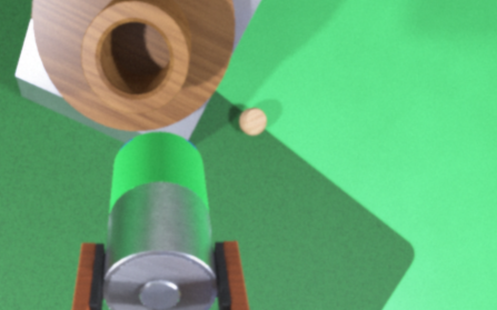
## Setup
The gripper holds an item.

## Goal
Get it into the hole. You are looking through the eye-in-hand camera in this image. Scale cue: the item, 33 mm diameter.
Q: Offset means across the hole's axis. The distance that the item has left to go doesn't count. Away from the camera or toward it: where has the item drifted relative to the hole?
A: Away from it

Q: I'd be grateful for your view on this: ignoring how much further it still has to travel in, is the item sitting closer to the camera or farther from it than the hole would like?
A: farther

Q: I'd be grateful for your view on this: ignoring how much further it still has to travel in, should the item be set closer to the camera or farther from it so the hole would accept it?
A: closer

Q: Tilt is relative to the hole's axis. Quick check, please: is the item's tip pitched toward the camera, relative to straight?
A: Yes

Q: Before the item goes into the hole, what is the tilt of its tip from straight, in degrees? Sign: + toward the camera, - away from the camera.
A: +7°

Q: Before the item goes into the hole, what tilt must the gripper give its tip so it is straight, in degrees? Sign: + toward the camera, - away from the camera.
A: -7°

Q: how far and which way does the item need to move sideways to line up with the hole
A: 23.2 mm left

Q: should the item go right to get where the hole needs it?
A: no

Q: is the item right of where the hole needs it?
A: yes

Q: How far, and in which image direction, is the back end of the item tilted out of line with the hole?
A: 8° to the right
